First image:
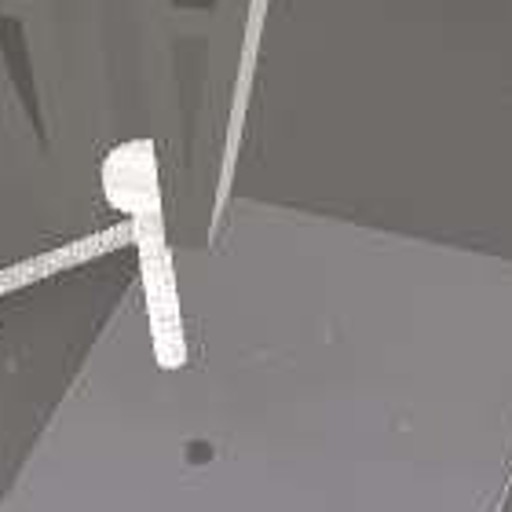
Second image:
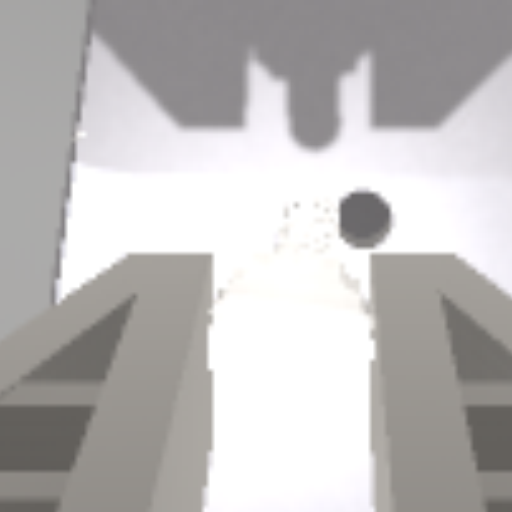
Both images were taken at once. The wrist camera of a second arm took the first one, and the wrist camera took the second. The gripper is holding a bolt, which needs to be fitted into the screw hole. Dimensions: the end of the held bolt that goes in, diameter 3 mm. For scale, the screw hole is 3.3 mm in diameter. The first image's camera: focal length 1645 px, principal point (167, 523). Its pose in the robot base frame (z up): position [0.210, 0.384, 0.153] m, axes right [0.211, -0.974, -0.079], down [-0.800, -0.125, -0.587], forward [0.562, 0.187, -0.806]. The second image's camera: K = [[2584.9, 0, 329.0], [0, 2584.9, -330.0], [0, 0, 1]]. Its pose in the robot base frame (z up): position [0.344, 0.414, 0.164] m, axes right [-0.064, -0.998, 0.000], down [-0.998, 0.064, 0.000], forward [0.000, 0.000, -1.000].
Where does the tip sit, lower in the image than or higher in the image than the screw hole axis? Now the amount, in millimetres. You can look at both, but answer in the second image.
higher, 2.5 mm

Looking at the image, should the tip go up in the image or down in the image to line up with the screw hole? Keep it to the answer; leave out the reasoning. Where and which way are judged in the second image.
down

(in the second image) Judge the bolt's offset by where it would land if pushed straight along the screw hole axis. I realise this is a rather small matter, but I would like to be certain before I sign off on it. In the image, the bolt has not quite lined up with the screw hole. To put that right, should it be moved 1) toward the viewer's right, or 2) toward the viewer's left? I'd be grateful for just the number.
1

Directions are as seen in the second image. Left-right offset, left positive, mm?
2.9 mm

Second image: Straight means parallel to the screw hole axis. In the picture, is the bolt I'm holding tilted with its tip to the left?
No

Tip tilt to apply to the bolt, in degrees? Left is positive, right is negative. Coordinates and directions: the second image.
+2°

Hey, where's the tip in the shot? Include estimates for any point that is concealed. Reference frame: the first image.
(171, 358)

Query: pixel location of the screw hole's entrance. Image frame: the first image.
(199, 451)

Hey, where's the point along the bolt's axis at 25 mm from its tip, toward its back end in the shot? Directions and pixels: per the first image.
(141, 167)

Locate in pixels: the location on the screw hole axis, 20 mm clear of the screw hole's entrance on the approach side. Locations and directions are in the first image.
(185, 320)

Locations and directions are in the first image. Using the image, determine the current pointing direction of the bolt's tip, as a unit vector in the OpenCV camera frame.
[0.11, 0.59, 0.80]

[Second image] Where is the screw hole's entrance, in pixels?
(363, 219)

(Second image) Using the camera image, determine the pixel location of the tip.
(310, 216)

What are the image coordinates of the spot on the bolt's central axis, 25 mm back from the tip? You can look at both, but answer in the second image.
(290, 342)

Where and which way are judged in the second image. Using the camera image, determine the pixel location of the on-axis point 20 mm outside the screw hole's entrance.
(368, 307)

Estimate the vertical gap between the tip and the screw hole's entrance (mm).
11.2 mm

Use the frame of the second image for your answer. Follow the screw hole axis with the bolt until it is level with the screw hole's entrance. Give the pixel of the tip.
(312, 174)

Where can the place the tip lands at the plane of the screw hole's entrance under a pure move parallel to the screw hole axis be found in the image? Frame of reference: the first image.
(179, 428)

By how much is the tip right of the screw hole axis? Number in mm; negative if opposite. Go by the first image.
-1.8
